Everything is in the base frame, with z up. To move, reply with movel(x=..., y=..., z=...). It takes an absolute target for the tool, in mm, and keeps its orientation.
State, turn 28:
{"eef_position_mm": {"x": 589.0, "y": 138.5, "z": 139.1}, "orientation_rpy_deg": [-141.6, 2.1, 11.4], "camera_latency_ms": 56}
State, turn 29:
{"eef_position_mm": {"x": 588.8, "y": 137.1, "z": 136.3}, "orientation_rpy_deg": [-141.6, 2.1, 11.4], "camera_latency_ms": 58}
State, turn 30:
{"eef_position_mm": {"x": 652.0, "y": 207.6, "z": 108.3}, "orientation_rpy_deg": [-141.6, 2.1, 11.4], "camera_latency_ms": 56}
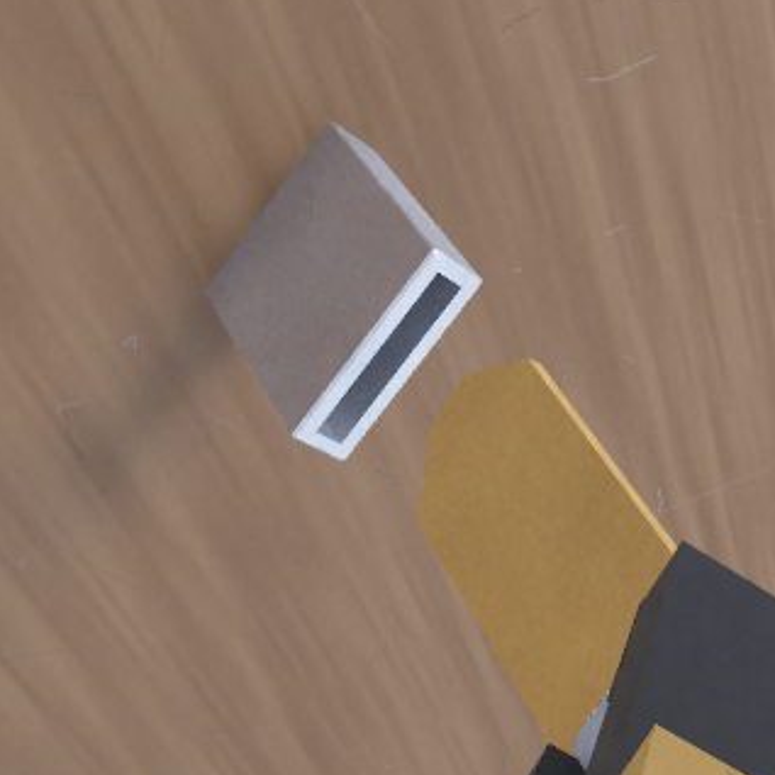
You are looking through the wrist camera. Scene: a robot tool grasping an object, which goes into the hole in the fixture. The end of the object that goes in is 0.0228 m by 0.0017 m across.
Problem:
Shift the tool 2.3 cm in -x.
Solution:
movel(x=629.0, y=207.6, z=108.3)
